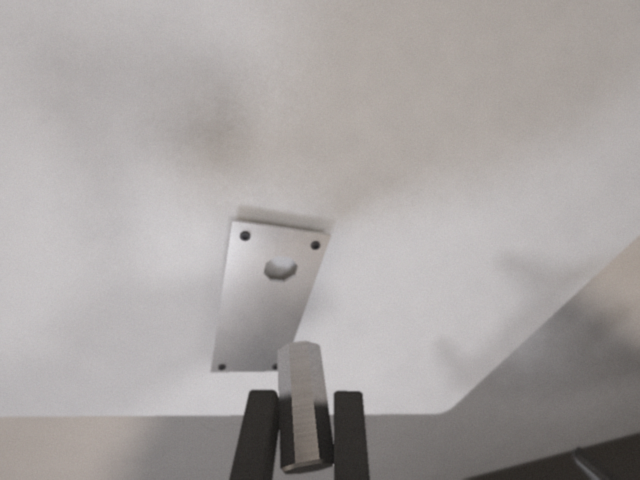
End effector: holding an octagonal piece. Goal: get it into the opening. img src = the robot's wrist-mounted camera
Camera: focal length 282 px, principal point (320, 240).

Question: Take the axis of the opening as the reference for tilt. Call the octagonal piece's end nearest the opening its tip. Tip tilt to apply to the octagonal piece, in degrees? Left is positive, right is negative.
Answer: +4°
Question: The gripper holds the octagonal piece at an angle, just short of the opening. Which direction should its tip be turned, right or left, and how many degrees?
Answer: Left, 4 degrees
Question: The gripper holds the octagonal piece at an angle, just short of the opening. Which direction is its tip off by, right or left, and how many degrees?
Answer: Right, 4 degrees
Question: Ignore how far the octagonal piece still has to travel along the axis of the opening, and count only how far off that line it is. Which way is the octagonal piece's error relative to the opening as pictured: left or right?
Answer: Right
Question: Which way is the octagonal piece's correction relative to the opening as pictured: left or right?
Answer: Left
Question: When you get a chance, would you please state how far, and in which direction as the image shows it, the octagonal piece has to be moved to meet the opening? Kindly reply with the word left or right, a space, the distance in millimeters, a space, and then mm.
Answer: left 3 mm
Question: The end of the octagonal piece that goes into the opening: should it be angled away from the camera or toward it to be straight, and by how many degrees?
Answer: Away from the camera, 10°
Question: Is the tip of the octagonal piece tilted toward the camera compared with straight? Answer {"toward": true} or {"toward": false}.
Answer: {"toward": true}
